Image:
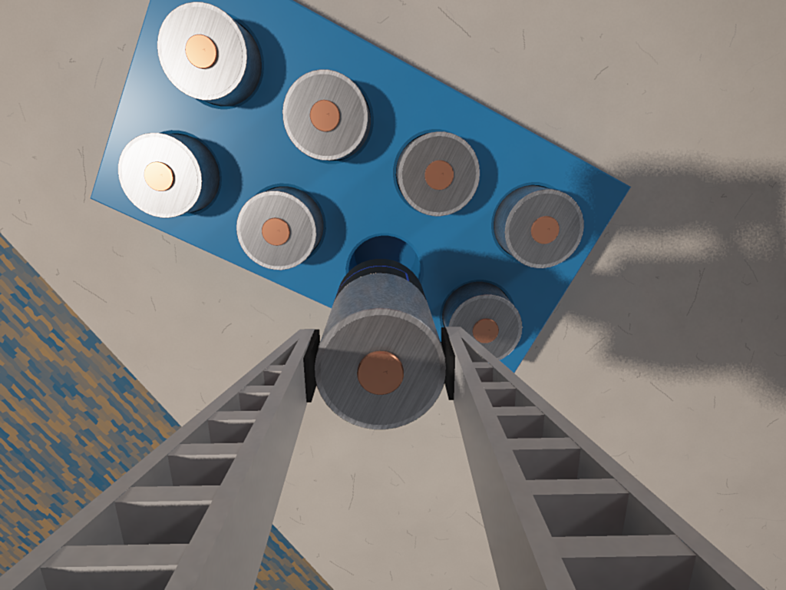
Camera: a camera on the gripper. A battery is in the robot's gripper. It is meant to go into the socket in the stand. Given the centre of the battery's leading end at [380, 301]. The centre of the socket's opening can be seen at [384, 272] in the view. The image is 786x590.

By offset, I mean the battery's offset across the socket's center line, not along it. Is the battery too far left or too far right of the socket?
left
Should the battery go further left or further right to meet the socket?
right
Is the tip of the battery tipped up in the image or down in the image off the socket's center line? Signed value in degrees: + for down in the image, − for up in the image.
1.3
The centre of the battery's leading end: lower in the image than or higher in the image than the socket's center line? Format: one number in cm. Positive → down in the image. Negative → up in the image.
0.00
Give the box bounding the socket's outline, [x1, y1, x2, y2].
[348, 236, 420, 306]
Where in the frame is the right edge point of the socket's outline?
[420, 271]
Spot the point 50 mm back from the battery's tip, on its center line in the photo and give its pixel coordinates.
[380, 354]
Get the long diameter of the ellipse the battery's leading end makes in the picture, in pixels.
88 px
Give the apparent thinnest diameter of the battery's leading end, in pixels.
84 px
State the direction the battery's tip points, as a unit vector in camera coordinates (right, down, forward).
[-0.02, -0.27, 0.96]
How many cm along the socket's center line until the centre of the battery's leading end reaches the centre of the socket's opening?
Unclear from nearly end-on: roughly 3.10 to 5.30 cm. A side view would help.
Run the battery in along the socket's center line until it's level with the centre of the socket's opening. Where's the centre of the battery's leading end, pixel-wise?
[381, 272]
